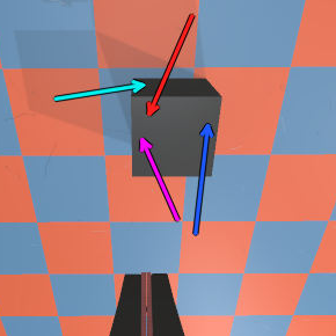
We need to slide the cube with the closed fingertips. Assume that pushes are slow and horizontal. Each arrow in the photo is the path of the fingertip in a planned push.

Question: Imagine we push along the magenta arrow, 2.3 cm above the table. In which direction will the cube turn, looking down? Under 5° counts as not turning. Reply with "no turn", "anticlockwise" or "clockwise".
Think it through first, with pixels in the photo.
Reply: The push goes from (177, 219) to (142, 140).
In the photo, it goes mostly up.
The center of mass is at (170, 125). Projected to the push's height, it's at (171, 130).
The push's line passes left of the center of mass.
Pushing up, left of the center of mass, turns it clockwise.
Answer: clockwise
